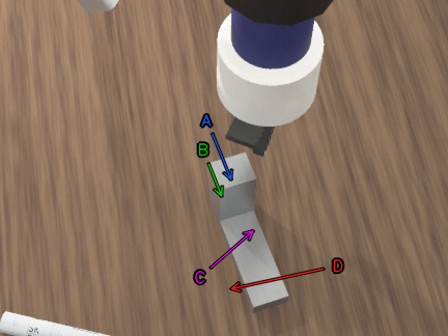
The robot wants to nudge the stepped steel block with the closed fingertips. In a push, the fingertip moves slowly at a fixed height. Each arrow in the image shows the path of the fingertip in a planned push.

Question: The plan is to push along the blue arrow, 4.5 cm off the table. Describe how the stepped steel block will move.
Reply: It slides along with almost no turn.
